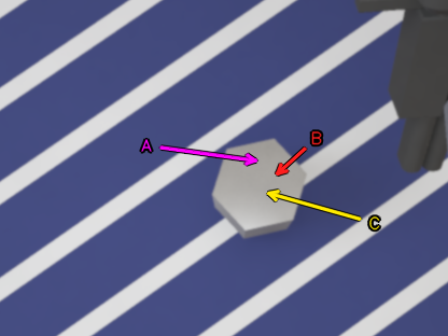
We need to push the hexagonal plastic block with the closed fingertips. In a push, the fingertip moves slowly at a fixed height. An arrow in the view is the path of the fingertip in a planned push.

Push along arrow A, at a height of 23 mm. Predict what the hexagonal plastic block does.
It slides, and turns clockwise by about 35° (seen from above).
